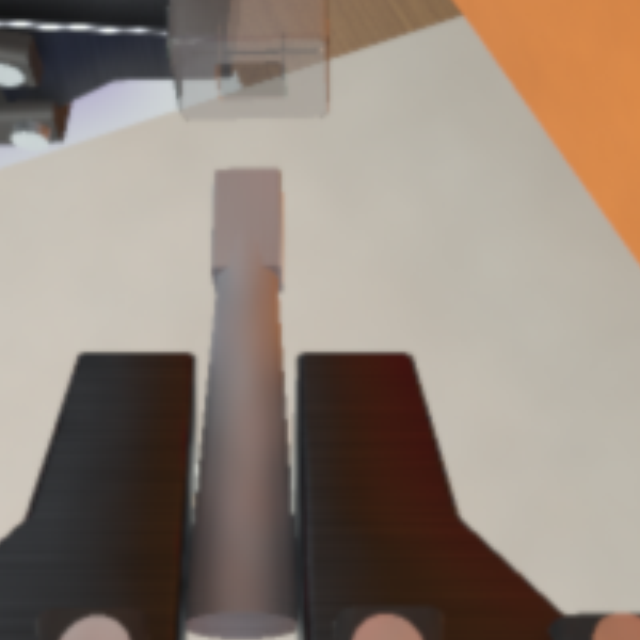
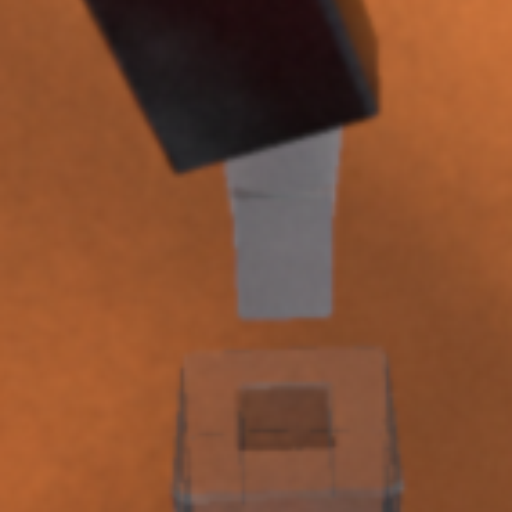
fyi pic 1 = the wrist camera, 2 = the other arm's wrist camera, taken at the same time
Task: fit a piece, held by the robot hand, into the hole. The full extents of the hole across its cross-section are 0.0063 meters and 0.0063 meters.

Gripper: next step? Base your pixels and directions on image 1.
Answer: It's lined up and straight, so push it straight in.

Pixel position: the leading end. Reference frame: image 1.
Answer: [249, 182]

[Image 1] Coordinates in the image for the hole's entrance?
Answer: [251, 81]

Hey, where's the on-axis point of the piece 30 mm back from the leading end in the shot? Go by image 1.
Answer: [243, 545]

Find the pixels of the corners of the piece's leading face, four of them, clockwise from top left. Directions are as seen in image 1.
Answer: [213, 168], [280, 166], [282, 197], [218, 198]

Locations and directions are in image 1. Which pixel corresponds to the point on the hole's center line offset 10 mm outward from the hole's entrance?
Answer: [249, 176]

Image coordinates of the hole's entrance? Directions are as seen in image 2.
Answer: [285, 415]

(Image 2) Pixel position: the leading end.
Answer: [284, 291]

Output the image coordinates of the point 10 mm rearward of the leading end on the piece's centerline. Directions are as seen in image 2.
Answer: [281, 161]

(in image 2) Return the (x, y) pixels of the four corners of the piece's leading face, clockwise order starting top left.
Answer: [239, 266], [328, 263], [332, 318], [238, 321]

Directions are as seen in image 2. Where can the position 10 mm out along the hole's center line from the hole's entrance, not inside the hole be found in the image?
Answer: [283, 298]

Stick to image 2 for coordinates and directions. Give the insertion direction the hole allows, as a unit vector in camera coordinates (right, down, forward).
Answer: [0.01, 0.88, 0.47]

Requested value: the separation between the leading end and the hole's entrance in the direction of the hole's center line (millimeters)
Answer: 10.6 mm

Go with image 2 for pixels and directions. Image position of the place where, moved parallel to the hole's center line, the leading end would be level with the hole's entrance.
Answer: [287, 415]

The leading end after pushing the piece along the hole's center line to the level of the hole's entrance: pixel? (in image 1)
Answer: [250, 82]
